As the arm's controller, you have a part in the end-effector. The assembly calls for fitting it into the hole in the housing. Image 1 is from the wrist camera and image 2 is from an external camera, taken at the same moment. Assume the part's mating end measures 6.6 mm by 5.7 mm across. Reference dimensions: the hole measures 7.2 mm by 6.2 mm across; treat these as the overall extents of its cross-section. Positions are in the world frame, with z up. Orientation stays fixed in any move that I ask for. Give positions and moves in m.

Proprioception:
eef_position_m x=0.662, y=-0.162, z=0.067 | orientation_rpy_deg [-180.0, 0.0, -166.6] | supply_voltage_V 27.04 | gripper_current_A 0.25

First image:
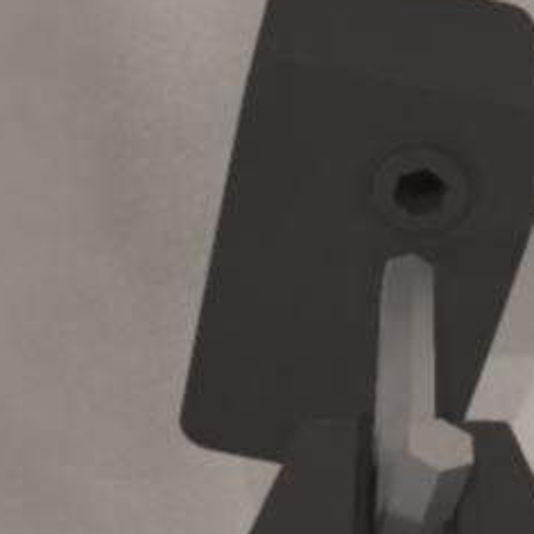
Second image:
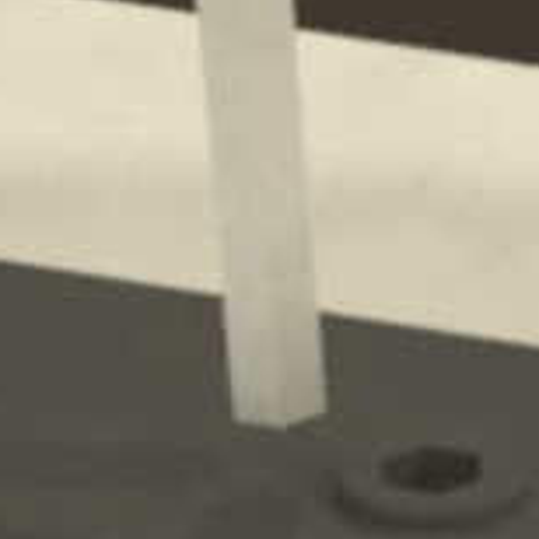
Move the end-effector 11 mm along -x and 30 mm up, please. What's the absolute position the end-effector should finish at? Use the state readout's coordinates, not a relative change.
x=0.651, y=-0.162, z=0.097
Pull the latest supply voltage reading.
27.04 V
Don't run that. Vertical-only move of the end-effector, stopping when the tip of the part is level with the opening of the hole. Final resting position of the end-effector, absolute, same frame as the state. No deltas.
x=0.662, y=-0.162, z=0.064
